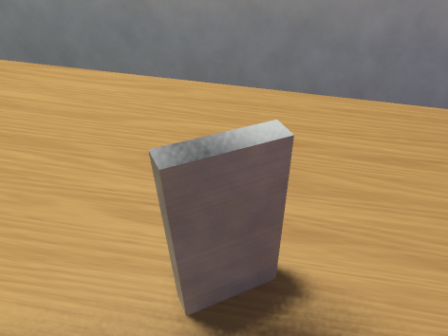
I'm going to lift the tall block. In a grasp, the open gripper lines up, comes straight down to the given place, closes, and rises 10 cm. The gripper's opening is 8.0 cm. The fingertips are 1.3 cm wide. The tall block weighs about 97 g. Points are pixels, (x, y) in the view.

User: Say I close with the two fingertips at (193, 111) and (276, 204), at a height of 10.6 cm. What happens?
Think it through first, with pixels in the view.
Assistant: Way in: clear.
The fingers overlap it by 0.4 cm from their tips.
Width at the pads: 1.5 cm
Once gripped, the pads press on it head-on.
Weight: about 97 g
Center of mass: (226, 228), 0.1 cm horizontally from the middle of where it's gripped
The pads can hold that.
Answer: It's held firmly, and lifts cleanly.
